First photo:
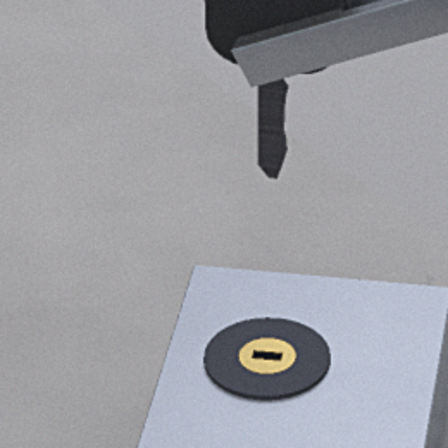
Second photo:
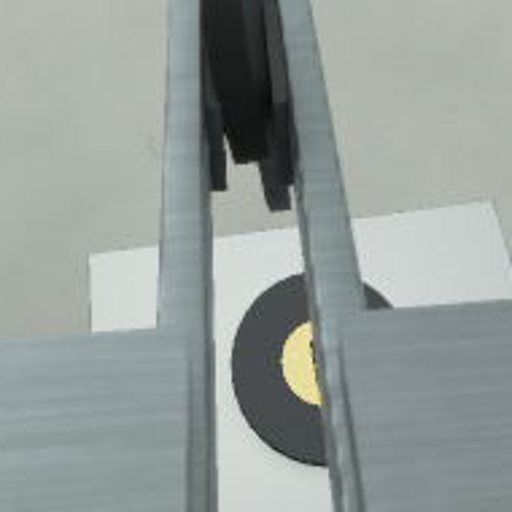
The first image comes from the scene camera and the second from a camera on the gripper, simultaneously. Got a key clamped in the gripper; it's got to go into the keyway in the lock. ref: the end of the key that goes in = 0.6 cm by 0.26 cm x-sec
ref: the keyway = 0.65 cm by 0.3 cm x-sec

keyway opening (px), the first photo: (267, 355)
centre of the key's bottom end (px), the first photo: (274, 174)
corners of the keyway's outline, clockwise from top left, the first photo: (253, 350), (283, 352), (281, 361), (251, 358)
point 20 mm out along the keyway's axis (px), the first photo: (267, 280)
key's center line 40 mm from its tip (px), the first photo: (273, 15)
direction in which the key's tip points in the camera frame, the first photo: [-0.05, 0.80, 0.60]
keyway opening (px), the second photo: (323, 361)
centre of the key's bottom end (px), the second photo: (280, 203)
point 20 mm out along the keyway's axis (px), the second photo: (325, 298)
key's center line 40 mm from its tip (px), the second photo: (235, 7)
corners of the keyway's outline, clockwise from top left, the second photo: (309, 340), (329, 337), (337, 383), (316, 386)
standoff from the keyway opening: 51.3 mm
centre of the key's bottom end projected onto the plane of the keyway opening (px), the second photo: (282, 384)
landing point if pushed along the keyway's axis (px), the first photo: (273, 375)

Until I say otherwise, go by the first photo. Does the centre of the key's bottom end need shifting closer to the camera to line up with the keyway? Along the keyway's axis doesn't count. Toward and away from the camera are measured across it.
no

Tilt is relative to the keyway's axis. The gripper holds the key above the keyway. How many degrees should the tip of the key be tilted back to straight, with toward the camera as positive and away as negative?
+6°

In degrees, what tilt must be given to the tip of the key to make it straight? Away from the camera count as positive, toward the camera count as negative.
-6°
